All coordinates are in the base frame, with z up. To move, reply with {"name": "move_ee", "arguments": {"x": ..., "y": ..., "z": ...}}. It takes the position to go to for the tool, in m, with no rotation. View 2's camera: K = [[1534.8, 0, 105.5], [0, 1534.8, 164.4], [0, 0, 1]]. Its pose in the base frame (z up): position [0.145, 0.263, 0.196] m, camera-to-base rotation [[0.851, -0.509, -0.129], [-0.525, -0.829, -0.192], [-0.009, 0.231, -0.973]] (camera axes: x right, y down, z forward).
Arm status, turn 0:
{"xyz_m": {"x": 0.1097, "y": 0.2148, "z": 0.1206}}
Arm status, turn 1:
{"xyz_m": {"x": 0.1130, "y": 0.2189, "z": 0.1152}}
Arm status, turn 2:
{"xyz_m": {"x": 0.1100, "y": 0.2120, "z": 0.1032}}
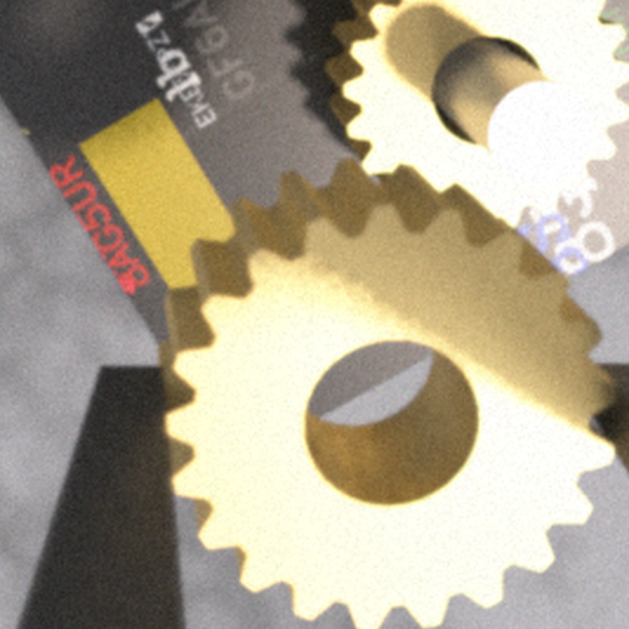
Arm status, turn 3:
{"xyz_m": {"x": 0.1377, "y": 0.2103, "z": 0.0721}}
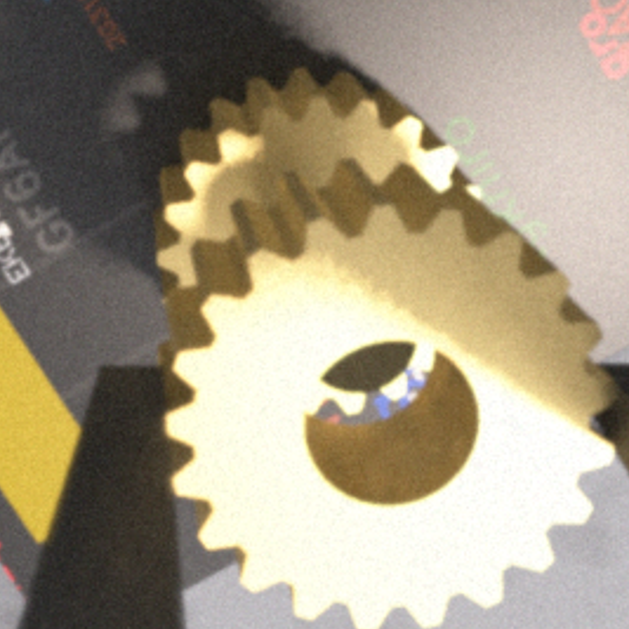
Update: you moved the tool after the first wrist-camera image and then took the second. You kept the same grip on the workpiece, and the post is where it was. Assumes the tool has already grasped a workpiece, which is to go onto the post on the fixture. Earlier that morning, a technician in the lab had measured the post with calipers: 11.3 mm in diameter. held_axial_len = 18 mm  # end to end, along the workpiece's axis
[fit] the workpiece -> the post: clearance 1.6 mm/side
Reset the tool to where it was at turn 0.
{"name": "move_ee", "arguments": {"x": 0.1097, "y": 0.2148, "z": 0.1206}}
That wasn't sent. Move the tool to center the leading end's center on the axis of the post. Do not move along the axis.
{"name": "move_ee", "arguments": {"x": 0.1385, "y": 0.2102, "z": 0.0721}}
